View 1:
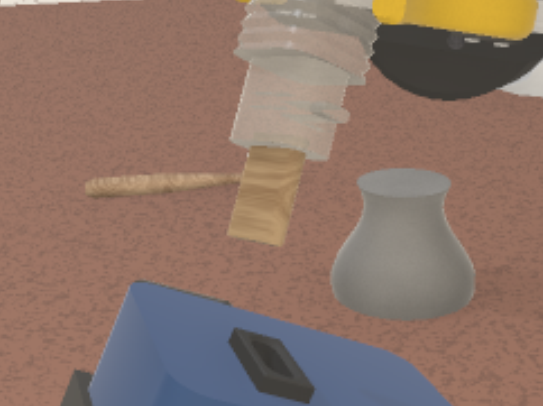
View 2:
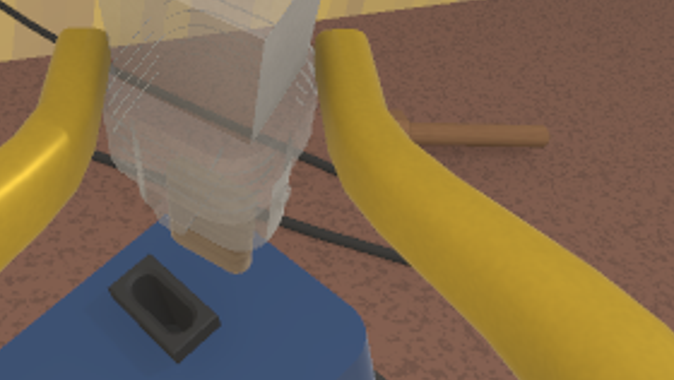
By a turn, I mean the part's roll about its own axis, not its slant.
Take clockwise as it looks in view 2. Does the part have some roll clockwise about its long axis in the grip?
yes
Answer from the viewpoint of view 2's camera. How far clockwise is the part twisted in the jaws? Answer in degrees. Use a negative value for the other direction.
30
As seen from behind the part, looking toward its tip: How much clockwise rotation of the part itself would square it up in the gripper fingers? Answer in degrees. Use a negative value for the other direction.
-30
